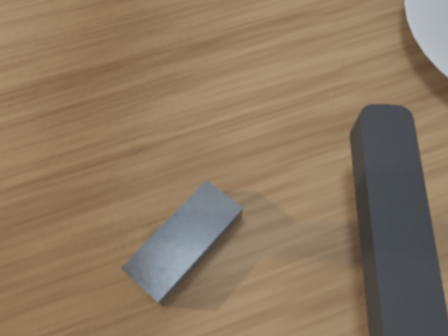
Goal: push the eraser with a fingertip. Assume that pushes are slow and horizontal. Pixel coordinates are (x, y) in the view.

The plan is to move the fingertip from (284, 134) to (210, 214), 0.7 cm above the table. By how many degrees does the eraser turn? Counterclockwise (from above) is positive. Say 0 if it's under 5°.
0
